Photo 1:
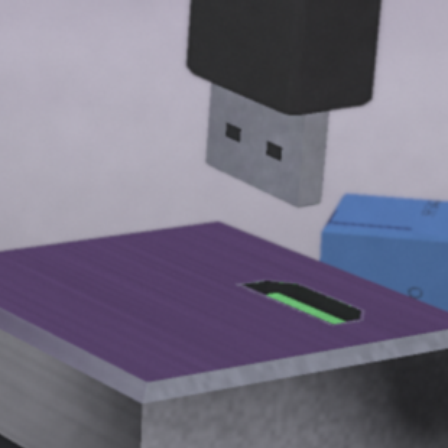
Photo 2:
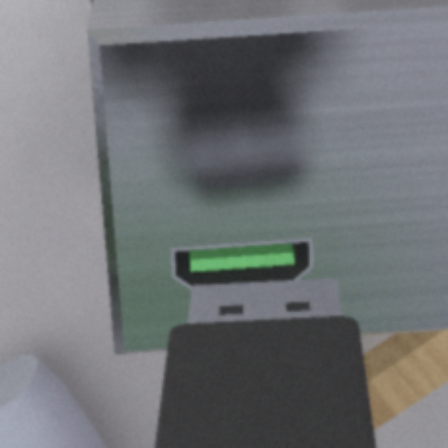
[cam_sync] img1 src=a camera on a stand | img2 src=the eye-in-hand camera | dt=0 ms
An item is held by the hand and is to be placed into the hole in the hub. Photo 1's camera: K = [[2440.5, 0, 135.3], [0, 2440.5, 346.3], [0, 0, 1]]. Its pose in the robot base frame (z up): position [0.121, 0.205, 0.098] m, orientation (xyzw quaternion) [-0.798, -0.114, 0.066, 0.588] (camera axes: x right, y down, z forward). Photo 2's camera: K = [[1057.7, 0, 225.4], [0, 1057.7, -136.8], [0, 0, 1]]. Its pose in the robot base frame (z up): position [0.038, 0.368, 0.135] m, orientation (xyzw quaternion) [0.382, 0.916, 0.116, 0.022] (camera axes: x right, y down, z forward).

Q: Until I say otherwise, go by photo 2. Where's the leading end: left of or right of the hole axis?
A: Right

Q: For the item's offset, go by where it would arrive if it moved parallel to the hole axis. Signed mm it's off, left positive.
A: -2 mm

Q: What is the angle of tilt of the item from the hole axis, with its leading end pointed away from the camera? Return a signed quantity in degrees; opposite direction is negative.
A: +1

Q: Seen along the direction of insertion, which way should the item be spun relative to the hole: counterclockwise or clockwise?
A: It should be spun clockwise.

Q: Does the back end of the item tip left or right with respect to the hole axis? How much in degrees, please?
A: Left, 4°

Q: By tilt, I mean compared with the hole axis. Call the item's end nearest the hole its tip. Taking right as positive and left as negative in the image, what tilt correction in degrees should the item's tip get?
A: -4°

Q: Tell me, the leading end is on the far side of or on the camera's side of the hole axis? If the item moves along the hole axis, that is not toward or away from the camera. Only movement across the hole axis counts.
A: Camera's side

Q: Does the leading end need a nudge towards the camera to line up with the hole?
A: No

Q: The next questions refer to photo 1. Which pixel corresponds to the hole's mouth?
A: [307, 300]

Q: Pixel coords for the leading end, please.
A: [269, 183]

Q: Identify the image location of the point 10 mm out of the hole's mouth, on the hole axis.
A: [312, 196]

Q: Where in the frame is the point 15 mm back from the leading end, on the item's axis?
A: [282, 23]

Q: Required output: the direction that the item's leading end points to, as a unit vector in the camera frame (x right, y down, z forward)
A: [-0.06, 0.93, 0.37]

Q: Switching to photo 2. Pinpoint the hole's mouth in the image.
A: [242, 266]

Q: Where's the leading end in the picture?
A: [266, 301]

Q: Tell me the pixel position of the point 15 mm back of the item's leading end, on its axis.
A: [267, 413]

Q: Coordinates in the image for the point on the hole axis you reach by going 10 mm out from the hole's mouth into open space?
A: [249, 327]

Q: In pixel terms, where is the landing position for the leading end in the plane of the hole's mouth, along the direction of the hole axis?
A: [257, 234]

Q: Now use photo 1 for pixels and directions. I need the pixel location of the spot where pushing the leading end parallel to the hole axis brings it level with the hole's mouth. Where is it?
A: [264, 301]

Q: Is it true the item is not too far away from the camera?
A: Yes
